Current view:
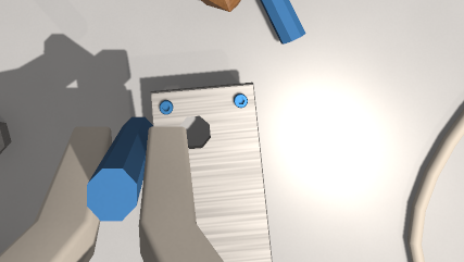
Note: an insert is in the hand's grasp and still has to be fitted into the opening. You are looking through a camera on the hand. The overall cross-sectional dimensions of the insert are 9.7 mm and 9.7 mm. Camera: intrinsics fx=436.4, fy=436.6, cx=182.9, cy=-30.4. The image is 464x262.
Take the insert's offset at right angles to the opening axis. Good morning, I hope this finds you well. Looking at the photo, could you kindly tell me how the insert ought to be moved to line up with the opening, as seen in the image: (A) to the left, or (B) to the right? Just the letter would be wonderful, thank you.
B

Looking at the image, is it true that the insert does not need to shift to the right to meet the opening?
No

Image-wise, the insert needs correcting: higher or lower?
Lower
